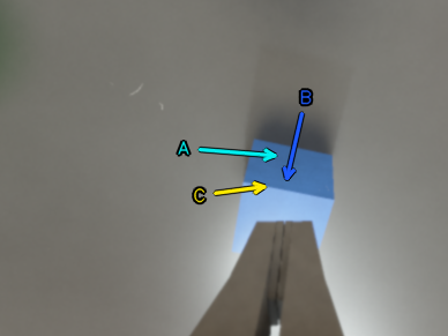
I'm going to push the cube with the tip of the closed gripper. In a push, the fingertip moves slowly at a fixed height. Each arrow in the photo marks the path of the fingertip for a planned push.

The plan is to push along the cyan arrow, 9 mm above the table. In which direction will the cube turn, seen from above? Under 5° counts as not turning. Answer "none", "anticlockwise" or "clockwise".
clockwise
